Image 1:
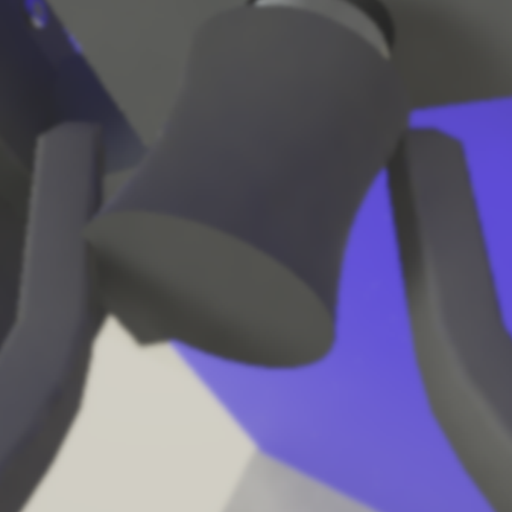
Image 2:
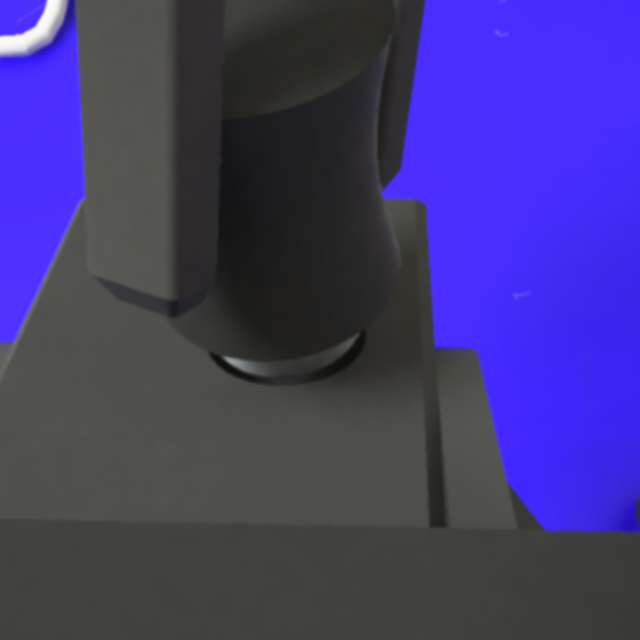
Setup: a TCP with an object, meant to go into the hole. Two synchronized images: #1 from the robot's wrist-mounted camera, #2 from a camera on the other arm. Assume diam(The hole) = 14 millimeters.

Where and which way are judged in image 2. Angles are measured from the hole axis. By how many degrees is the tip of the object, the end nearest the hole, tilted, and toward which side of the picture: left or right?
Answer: 4° to the right

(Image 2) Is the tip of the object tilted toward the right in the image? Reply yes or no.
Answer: yes

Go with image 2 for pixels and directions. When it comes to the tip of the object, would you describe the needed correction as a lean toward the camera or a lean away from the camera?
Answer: Toward

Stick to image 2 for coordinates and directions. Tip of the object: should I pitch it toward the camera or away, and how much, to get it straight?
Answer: Toward, 11°

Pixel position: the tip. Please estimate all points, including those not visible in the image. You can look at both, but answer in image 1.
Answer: (314, 47)

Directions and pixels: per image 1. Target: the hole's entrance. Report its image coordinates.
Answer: (314, 35)

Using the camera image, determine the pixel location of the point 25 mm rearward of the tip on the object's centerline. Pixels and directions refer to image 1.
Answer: (211, 275)

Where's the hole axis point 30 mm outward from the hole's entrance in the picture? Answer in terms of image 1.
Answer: (270, 330)

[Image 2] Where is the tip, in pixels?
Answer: (286, 320)

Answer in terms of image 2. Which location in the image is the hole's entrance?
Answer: (285, 335)

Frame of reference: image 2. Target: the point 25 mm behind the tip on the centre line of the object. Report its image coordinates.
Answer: (241, 50)

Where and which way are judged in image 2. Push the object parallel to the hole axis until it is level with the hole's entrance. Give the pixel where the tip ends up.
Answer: (287, 334)

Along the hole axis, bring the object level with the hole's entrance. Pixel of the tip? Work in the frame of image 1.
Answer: (316, 35)

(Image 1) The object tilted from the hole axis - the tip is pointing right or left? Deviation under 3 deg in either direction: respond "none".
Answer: right
